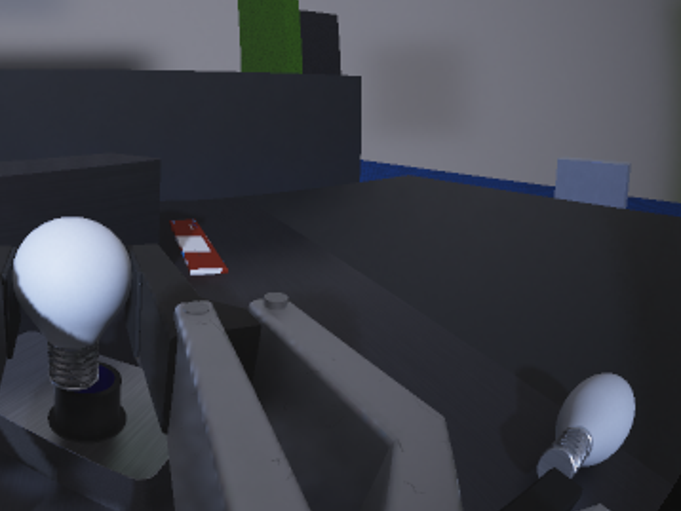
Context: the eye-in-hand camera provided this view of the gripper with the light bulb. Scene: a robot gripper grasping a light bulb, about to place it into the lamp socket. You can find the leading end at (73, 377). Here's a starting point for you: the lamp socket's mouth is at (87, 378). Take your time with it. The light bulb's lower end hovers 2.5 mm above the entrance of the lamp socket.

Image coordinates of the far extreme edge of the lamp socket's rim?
(86, 363)

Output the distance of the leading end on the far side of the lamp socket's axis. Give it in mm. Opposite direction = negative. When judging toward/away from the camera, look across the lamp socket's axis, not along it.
-3

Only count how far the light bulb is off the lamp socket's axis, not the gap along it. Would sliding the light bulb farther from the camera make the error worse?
No

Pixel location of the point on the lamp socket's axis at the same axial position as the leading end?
(87, 371)

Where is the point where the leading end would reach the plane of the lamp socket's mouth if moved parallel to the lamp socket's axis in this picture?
(73, 384)

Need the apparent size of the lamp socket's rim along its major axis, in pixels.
55

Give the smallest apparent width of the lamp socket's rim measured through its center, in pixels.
30

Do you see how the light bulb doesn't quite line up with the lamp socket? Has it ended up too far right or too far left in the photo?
It's ended up too far left.

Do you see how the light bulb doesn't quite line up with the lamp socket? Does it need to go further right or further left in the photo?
It needs to go further right.

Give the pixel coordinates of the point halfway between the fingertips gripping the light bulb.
(72, 285)
